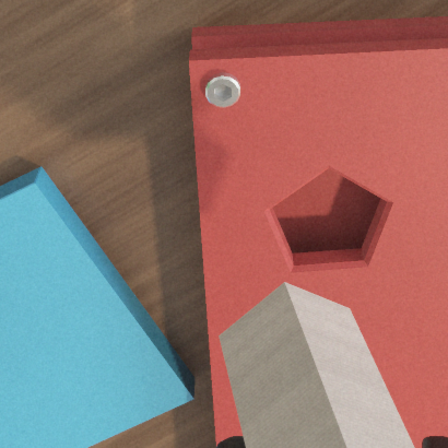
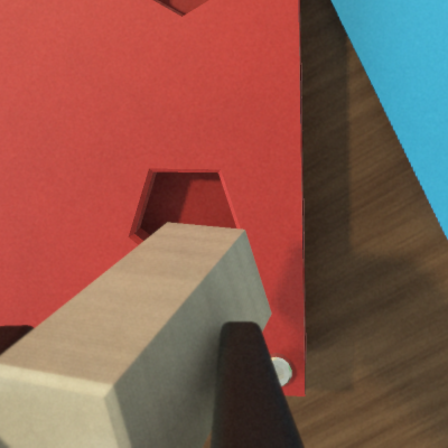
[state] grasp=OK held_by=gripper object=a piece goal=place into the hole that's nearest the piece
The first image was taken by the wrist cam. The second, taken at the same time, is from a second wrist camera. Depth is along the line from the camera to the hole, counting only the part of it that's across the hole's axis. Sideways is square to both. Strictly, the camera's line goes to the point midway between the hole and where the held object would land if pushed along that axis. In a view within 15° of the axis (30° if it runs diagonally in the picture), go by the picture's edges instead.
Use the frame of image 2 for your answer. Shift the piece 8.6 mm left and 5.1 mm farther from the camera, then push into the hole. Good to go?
No. Swing the piece's back end 9 degrees right and 5 degrees closer to the camera, pivoting on its tip. Then make that move, and push it straight in.
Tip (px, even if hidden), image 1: [285, 335]
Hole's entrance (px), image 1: [329, 224]
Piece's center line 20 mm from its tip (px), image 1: [319, 436]
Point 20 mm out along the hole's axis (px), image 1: [342, 294]
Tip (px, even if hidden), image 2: [208, 280]
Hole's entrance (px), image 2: [185, 219]
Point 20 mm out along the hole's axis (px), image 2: [159, 259]
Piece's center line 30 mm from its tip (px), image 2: [107, 402]
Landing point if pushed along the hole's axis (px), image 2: [233, 218]
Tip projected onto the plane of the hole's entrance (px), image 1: [276, 229]
